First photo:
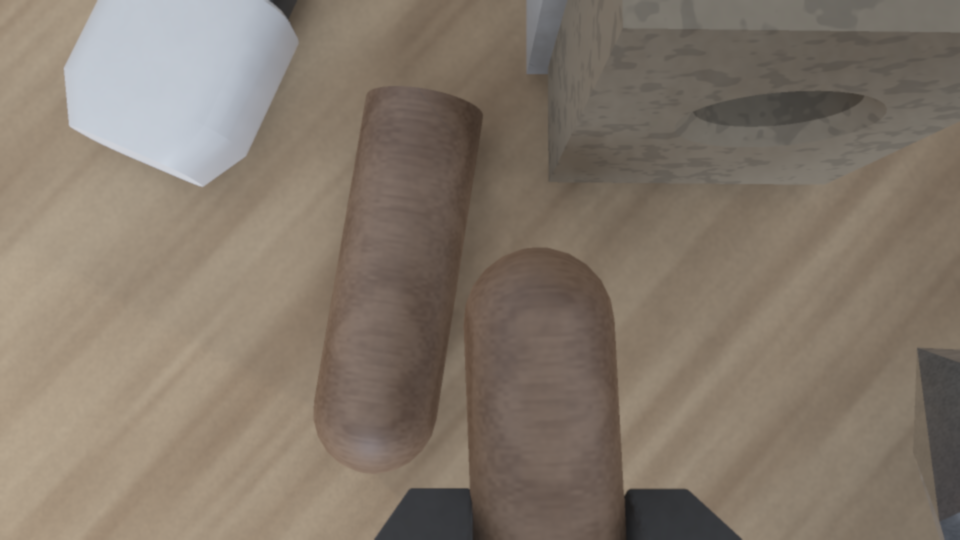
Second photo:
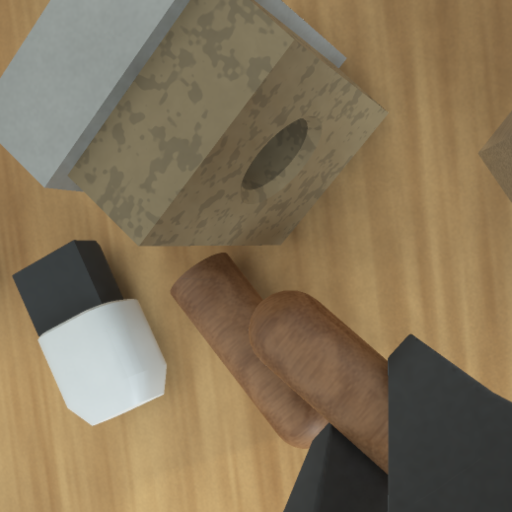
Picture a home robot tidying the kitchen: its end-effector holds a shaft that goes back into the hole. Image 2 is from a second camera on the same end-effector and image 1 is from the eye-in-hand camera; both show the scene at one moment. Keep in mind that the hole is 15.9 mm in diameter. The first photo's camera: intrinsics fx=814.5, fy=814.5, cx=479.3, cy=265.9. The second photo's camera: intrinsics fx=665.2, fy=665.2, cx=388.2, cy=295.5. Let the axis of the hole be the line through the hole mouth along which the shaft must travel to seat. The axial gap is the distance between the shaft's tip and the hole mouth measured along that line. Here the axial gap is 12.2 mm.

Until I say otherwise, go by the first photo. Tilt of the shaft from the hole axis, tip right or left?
left
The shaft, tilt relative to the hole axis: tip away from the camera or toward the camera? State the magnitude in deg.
toward, 1.6°
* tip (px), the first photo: [535, 249]
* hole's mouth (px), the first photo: [776, 122]
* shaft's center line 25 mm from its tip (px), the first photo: [546, 499]
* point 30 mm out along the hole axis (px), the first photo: [786, 431]
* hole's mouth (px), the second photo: [282, 161]
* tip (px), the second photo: [260, 305]
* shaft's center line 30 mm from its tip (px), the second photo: [382, 412]
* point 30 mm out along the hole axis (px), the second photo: [407, 278]
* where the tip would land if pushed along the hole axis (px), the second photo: [215, 261]
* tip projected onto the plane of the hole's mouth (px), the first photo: [535, 132]
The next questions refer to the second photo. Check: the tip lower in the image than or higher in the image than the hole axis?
lower
